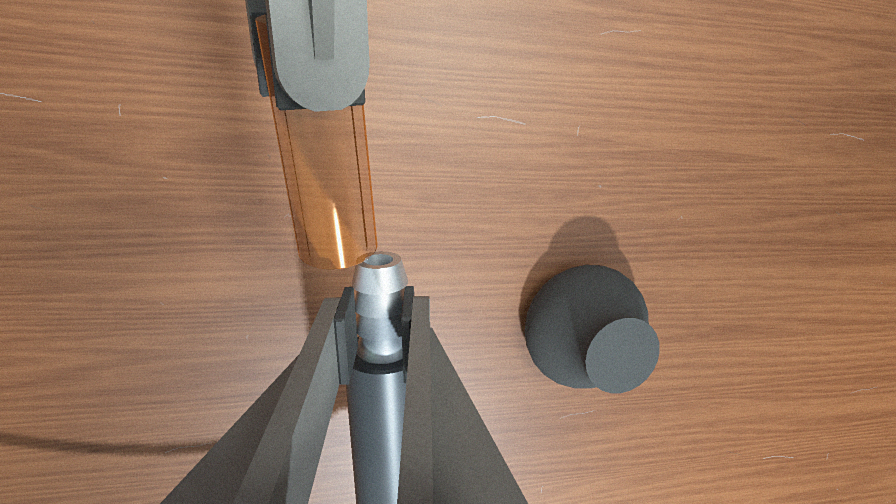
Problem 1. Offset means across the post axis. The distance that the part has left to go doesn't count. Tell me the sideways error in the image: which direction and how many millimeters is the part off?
Left, 8 mm
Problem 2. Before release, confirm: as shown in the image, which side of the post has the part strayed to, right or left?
Left
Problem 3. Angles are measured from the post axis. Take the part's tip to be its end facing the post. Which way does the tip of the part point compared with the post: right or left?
Right
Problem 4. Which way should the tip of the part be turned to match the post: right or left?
Left
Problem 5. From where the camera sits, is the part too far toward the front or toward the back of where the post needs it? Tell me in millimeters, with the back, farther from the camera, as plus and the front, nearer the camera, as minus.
+4 mm
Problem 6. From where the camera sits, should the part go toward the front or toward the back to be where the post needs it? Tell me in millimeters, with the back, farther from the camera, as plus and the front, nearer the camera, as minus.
-4 mm
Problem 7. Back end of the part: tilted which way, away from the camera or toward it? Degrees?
Toward the camera, 8.1°
